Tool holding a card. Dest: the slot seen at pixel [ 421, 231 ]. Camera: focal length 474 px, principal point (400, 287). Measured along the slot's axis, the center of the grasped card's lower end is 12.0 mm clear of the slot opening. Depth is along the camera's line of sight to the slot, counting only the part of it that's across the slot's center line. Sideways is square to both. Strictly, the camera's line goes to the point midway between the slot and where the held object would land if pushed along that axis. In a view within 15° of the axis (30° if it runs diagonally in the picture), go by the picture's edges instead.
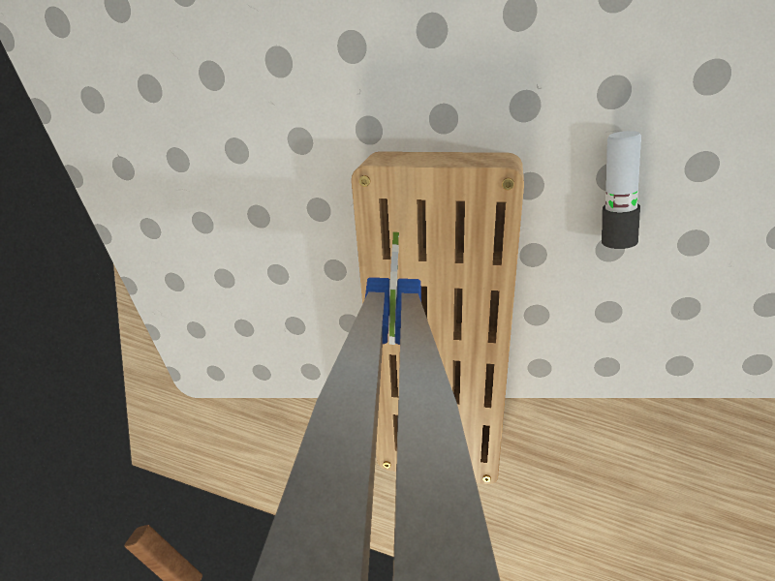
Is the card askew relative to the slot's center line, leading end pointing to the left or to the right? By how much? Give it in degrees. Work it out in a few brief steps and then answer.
Leading end at (395, 259)
30 mm back along its center line: (392, 314)
If it were straight, that would be at (375, 300)
The difference has a component of 21.1 px to the right
At about 3.15 px/mm, that's 21.1 / 3.15 = 6.7 mm
Its tail end leans asin(6.7 / 30) = 13° that way, so its leading end points to the left
So: 13° left
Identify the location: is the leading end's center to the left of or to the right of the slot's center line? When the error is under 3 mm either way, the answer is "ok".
Left
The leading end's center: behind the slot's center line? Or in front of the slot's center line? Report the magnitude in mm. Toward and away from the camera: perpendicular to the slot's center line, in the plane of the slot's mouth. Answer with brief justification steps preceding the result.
Leading end at (395, 259), slot at (421, 231)
Gap along the axis ≈ 12.0 mm
Pushed straight in, it lands at (401, 246)
Its miss has a component of 21.5 px away from the viewer
Scale that way ≈ 2.35 px/mm
Offset = 21.5 / 2.35 = 9.1 mm
So: 9.1 mm behind
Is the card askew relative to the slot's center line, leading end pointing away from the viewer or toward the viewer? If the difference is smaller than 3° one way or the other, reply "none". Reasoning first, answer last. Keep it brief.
Leading end at (395, 259)
30 mm back along its center line: (392, 314)
If it were straight, that would be at (375, 300)
The difference has a component of 6.5 px away from the viewer
At about 2.6 px/mm, that's 6.5 / 2.6 = 2.5 mm
Its tail end leans asin(2.5 / 30) = 5° that way, so its leading end points toward the viewer
So: Toward
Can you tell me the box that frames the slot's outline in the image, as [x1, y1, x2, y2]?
[416, 199, 426, 261]
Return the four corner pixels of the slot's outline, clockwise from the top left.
(416, 199), (425, 199), (426, 261), (418, 261)
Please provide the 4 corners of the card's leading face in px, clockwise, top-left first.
(393, 231), (399, 231), (397, 284), (392, 284)
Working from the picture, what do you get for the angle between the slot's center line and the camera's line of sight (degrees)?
24
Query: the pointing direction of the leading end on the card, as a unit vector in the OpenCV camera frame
[0.02, -0.63, 0.78]
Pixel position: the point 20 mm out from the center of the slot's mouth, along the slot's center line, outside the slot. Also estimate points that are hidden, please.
(412, 253)
